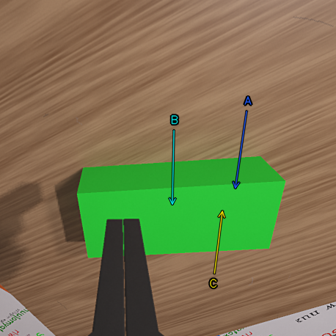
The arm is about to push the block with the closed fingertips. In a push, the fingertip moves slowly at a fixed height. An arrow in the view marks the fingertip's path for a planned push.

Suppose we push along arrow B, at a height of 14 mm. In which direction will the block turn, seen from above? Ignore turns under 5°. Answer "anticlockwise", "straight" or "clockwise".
straight
